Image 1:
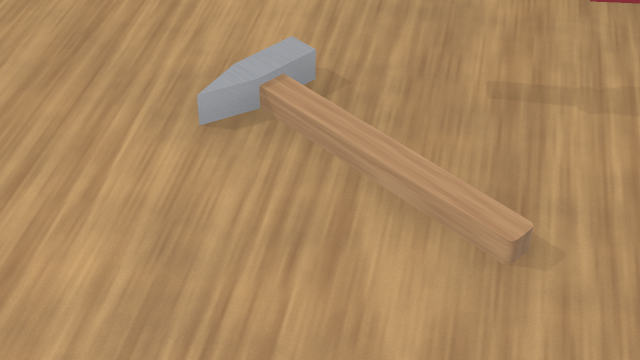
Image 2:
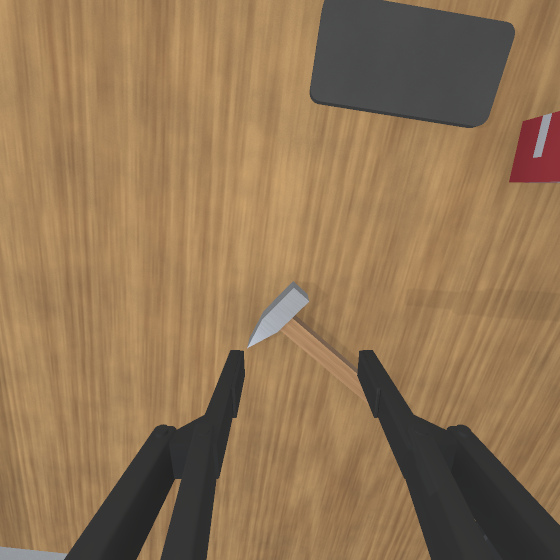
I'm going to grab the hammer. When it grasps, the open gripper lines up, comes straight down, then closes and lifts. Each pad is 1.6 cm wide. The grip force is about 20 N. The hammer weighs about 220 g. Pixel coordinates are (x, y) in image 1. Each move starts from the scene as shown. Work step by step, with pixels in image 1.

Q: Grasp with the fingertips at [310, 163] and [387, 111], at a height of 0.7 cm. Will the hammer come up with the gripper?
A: Way in: clear.
The fingers overlap it by 0.8 cm from their tips.
Width at the pads: 1.7 cm
Once gripped, the pads press on it head-on.
Weight: about 220 g
Center of mass: [277, 87], 5.8 cm horizontally from the middle of where it's gripped
The pads can hold that.
Answer: Yes

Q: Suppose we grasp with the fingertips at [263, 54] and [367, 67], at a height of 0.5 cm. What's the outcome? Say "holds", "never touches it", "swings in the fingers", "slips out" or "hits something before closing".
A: Way in: clear.
The fingers overlap it by 1.5 cm from their tips.
They meet a corner or a slope.
That's too steep for friction to hold.
Answer: slips out
